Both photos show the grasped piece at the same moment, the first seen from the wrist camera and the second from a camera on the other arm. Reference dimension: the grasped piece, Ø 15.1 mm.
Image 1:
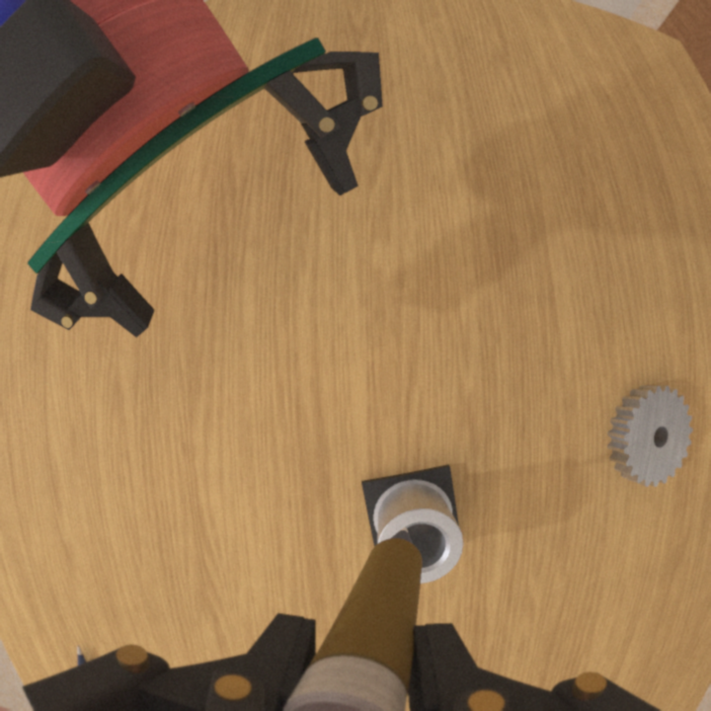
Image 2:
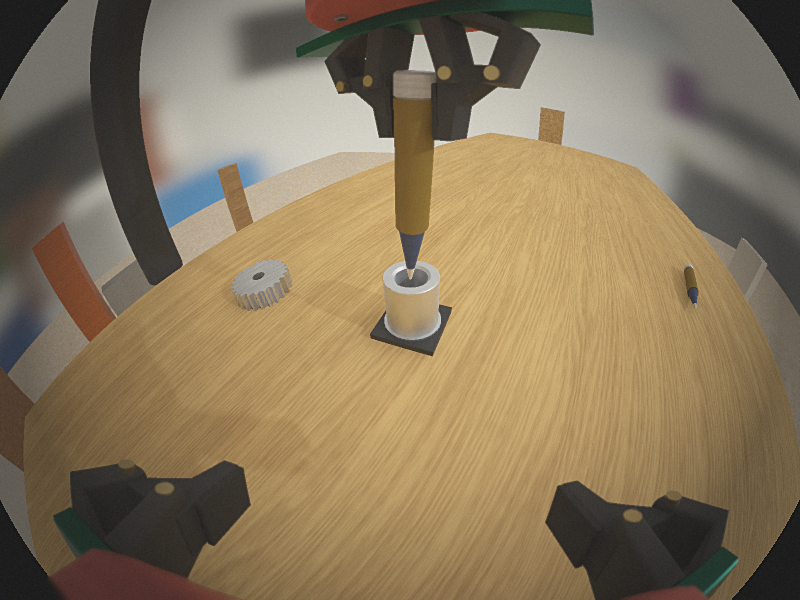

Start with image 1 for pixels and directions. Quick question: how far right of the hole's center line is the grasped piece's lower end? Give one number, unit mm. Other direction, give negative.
-4.6
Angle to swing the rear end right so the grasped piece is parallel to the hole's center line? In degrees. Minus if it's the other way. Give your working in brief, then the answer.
Leading end at [404, 529]
50 mm back along its center line: [389, 584]
If it were straight, that would be at [416, 604]
The difference has a component of 23.0 px left
At about 4.13 px/mm, that's 23.0 / 4.13 = 5.6 mm
Its rear end leans asin(5.6 / 50) = 6° that way, so its leading end points right
Final answer: 6
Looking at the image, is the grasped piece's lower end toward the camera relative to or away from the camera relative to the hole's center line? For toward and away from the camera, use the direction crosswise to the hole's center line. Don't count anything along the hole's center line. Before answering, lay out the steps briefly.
Image 1: leading end at [404, 529], hole at [421, 548]
Image 2: leading end at [410, 278], hole at [411, 275]
Let g be the gap along the axis, d the offset away from image 1's camera, and s the offset to the right in image 1
s ≈ -4.6 mm
In image 1 it looks -8.4 mm out along the axis: 0.45 g + 0.89 d + 0.03 s = -8.4
In image 2 it looks -1.5 mm out along the axis: 0.82 g + 0.54 d + 0.21 s = -1.5
Solving: g = 8.2 mm, d = -13.4 mm
Final answer: Toward
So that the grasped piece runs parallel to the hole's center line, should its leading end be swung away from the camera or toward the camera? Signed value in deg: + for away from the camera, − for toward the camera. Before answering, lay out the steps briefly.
Leading end at [404, 529]
50 mm back along its center line: [389, 584]
If it were straight, that would be at [416, 604]
The difference has a component of 22.9 px toward the camera
At about 3.24 px/mm, that's 22.9 / 3.24 = 7.1 mm
Its rear end leans asin(7.1 / 50) = 8° that way, so its leading end points away from the camera
Final answer: -8
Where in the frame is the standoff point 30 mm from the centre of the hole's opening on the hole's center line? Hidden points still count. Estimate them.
[430, 586]
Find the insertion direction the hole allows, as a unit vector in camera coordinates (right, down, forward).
[0.04, 0.05, 1.00]
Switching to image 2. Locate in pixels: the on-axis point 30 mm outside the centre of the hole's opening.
[409, 230]
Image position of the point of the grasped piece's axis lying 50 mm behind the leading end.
[412, 195]
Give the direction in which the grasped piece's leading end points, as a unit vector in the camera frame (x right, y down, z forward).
[0.00, 0.64, 0.77]
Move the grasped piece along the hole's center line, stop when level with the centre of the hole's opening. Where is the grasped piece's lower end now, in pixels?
[410, 290]
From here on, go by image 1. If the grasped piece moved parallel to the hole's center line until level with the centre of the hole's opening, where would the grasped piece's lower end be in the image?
[403, 521]
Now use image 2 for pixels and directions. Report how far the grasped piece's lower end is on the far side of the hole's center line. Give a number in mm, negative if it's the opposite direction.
-14.2
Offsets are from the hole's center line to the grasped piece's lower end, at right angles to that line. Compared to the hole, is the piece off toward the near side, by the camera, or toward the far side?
Toward the near side, 14.2 mm.
